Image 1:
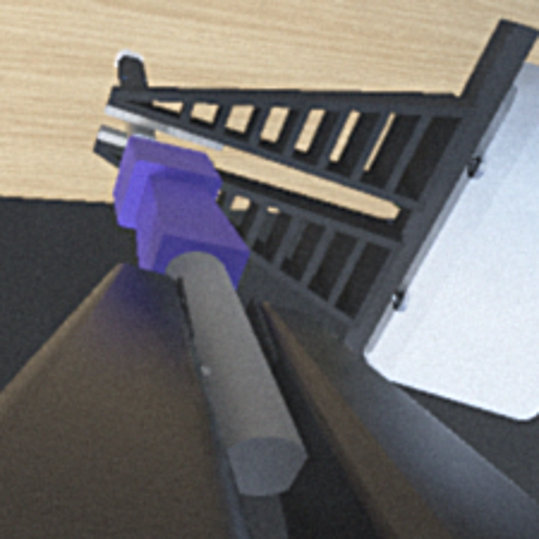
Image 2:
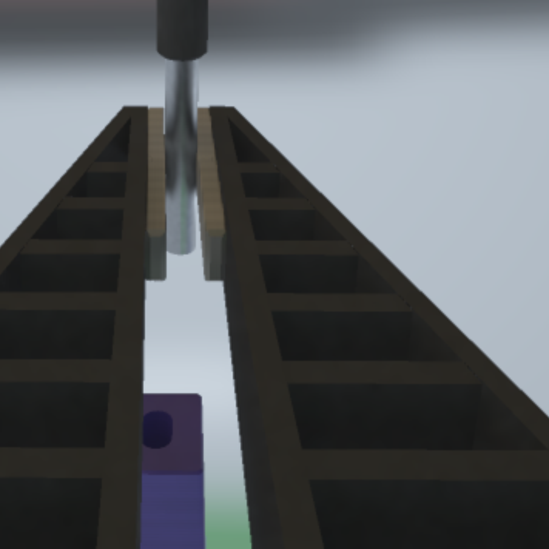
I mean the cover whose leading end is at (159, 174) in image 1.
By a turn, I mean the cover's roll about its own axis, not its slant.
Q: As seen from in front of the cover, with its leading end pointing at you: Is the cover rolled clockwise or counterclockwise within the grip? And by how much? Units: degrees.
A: clockwise, 2°
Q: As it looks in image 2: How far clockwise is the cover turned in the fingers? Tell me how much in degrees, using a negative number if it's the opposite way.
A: 2
